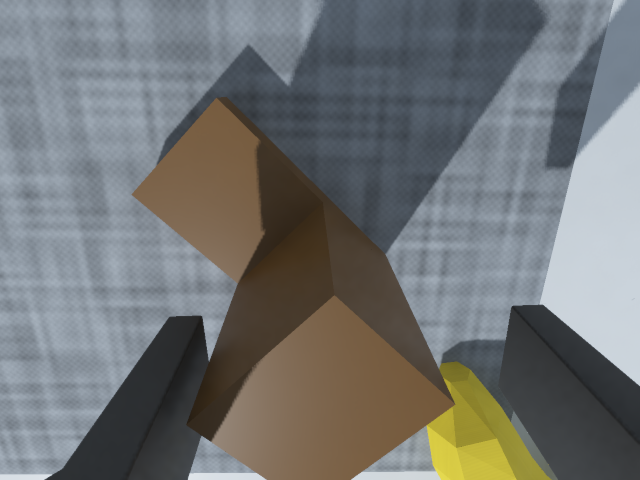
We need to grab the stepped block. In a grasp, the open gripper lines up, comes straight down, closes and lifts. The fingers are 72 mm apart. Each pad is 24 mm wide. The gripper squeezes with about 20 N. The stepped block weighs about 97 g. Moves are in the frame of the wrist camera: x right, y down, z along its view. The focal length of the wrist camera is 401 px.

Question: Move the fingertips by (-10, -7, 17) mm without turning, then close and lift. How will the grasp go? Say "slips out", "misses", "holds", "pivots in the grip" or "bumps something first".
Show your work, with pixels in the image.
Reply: Open fingertips: (190, 315) and (444, 307)
Their height above the table: 29 mm
Way in: clear.
The fingers overlap it by 42 mm from their tips.
Width at the pads: 48 mm
Once gripped, the pads press on it head-on.
Weight: about 97 g
Center of mass: (297, 285), 10 mm horizontally from the middle of where it's gripped
The pads can hold that.
Answer: holds
